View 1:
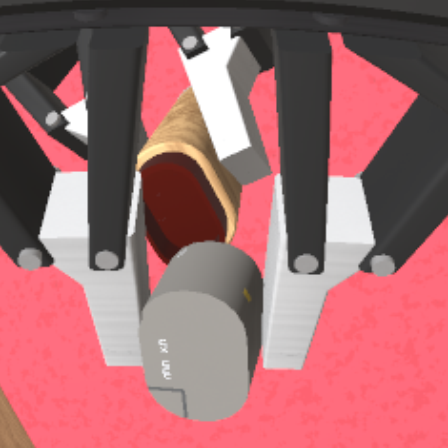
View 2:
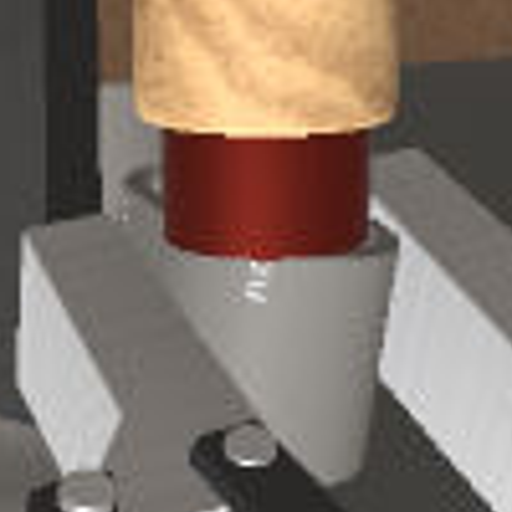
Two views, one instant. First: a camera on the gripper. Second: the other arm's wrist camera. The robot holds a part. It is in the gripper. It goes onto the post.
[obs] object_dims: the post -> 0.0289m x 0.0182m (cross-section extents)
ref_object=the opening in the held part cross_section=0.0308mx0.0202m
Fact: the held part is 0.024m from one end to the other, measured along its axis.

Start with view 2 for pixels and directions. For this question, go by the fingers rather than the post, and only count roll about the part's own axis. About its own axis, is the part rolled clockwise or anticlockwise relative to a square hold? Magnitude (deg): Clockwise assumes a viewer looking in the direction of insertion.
4.9 degrees anticlockwise
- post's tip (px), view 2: [266, 217]
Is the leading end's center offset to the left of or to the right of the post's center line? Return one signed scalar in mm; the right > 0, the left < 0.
-1
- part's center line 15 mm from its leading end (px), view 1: [203, 336]
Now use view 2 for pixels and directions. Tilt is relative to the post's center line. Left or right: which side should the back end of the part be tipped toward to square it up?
Right
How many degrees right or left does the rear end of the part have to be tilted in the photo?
8.4° right.
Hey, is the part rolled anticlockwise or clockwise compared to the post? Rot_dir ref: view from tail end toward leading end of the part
clockwise
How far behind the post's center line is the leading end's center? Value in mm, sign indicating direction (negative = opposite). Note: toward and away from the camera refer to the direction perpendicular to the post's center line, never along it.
23
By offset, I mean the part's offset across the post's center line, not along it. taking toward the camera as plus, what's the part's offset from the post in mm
-23 mm
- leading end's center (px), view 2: [259, 206]
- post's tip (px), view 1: [176, 218]
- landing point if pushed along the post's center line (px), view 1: [217, 296]
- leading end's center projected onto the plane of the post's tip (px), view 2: [259, 163]
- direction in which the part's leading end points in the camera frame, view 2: [0.15, -0.97, -0.20]
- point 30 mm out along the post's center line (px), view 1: [158, 269]
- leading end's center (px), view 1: [216, 304]
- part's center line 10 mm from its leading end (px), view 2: [245, 297]
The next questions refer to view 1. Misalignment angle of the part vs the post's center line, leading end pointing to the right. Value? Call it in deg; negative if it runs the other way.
6.5
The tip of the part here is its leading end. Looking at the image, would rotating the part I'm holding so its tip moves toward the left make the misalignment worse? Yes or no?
No
